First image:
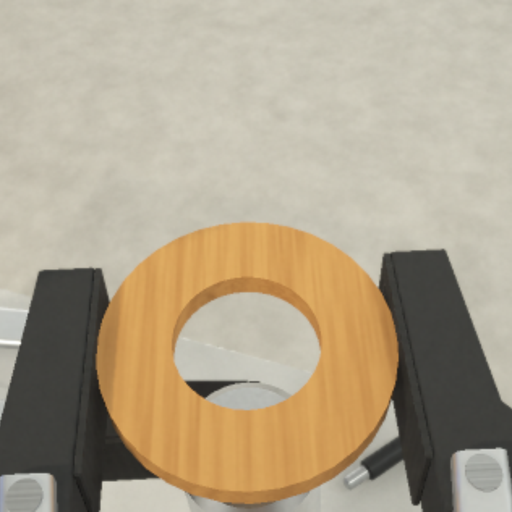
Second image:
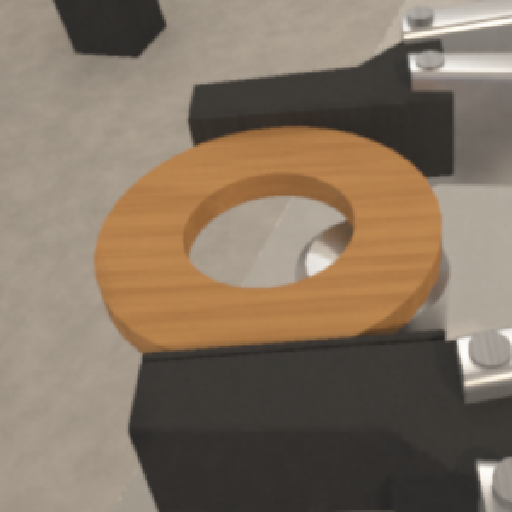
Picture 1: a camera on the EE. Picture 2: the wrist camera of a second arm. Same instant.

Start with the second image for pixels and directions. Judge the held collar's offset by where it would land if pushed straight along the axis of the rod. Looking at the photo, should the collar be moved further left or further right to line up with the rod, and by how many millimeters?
Further right, 12.9 mm
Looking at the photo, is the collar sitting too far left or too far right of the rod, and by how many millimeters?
Too far left, 12.9 mm
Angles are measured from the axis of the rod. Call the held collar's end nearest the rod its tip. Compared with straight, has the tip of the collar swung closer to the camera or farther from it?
closer
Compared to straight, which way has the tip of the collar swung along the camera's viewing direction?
Toward the camera
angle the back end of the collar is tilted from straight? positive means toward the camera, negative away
-2°
